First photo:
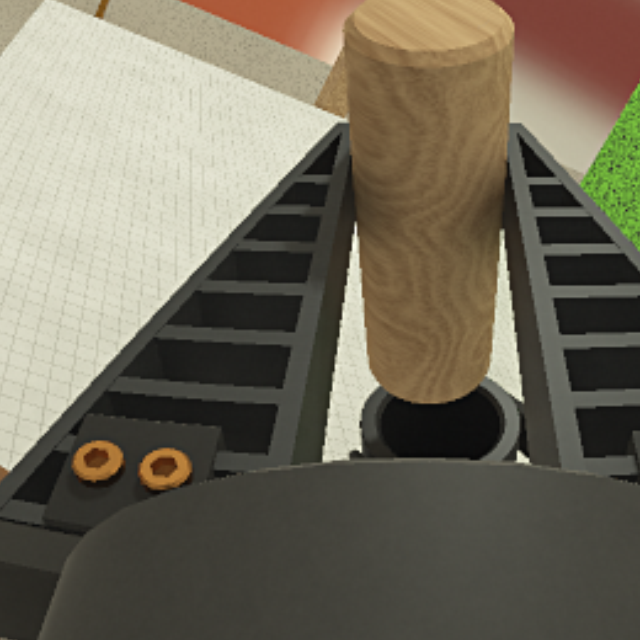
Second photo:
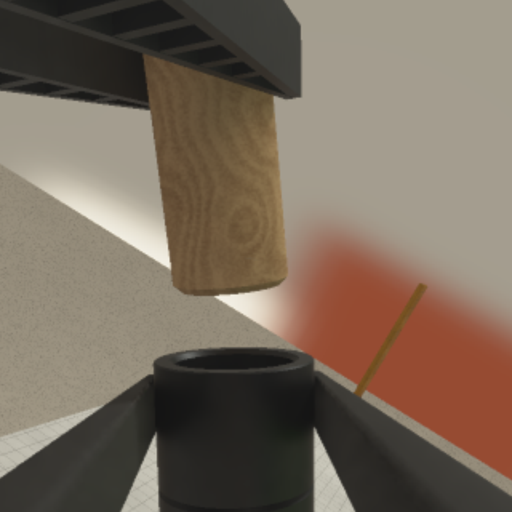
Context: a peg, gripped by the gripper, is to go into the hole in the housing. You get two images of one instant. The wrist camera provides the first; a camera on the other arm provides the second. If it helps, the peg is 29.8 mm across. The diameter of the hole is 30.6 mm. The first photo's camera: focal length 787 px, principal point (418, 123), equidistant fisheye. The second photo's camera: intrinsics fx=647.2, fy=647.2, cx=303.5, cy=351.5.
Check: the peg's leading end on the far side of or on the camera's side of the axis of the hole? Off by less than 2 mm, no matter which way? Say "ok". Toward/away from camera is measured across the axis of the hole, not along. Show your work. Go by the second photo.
The second photo: leading end at (231, 286), hole at (234, 358)
The first photo: leading end at (429, 359), hole at (440, 419)
Let g be the gap along the axis, d the offset away from the second photo's camera, and s the offset to the right in the second photo
s ≈ -0.4 mm
In the second photo it looks 18.6 mm out along the axis: 0.99 g + 0.16 d = 18.6
In the first photo it looks -3.1 mm across the axis (right is positive): -0.62 d + 0.79 s = -3.1
Solving: g = 18.1 mm, d = 4.5 mm
So: Far side
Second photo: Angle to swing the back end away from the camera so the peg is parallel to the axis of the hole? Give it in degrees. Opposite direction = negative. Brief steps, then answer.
If it were straight, the peg would be seen about 87° from end-on
It's seen about 82° from end-on
Its back end leans 87 - 82 = 5° towards the camera, so its leading end points away from the camera
So: 5
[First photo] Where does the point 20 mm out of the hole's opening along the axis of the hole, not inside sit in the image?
(442, 363)
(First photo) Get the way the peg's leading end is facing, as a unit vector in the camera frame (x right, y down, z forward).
[0.01, 0.83, 0.55]
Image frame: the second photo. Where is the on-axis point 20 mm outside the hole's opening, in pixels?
(233, 280)
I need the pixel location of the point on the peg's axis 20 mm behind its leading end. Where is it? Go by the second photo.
(223, 208)
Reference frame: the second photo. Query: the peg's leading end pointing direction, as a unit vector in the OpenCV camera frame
[0.08, 0.96, 0.26]
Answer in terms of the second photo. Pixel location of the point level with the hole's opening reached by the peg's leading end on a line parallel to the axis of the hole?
(233, 355)
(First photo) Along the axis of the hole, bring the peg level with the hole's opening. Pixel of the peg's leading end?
(428, 409)
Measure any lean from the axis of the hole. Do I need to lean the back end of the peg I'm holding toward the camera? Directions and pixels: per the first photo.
No.
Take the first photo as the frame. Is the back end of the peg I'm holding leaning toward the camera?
Yes.
